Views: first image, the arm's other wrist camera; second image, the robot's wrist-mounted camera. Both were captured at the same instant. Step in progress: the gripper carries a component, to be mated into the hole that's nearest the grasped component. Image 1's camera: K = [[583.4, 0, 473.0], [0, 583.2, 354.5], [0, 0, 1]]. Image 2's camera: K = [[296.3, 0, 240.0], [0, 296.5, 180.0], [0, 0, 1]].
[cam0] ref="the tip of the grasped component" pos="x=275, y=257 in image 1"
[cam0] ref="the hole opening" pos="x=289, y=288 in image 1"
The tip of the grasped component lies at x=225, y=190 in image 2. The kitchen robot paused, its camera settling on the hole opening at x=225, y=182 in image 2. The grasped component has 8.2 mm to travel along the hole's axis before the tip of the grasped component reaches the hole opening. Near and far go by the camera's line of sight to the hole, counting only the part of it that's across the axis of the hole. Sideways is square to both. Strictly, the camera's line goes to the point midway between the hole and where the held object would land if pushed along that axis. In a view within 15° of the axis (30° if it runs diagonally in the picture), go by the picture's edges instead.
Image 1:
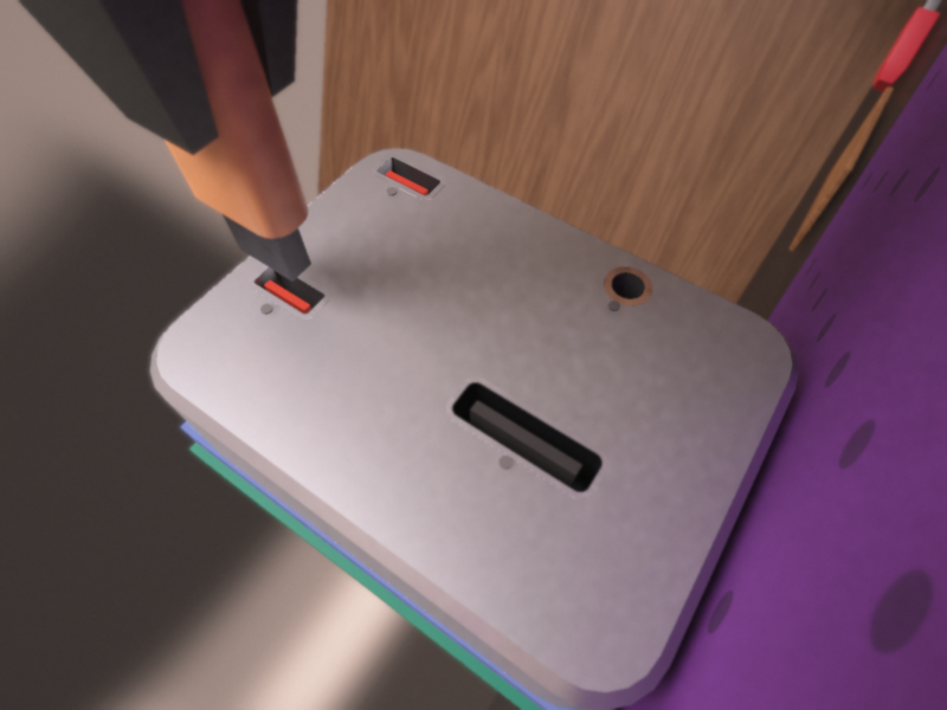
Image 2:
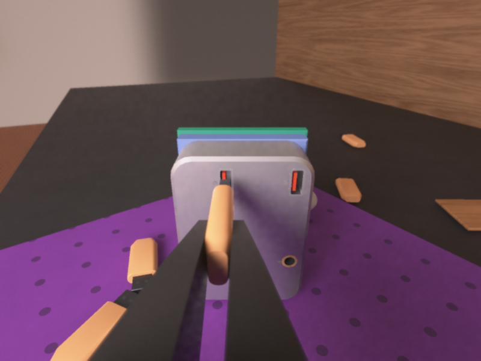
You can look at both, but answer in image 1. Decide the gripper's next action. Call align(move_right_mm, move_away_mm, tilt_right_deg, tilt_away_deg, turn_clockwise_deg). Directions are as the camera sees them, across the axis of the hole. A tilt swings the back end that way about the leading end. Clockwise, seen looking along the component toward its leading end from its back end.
align(-0.1, -0.1, 0, 0, 0)
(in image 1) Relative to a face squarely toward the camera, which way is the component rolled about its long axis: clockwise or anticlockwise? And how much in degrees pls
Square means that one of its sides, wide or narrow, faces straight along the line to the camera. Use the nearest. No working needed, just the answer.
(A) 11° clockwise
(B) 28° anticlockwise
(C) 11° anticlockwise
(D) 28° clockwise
B
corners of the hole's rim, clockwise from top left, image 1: x=252, y=282, x=273, y=263, x=326, y=295, x=305, y=315
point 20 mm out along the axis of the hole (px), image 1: x=251, y=204
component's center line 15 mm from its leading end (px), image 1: x=244, y=186
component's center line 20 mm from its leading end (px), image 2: x=222, y=214
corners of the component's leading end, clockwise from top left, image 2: x=219, y=178, x=230, y=178, x=230, y=202, x=220, y=202
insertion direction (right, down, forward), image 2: [0.00, -0.44, 0.90]
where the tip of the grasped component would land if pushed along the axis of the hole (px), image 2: x=226, y=182
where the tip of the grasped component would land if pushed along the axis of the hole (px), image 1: x=289, y=288
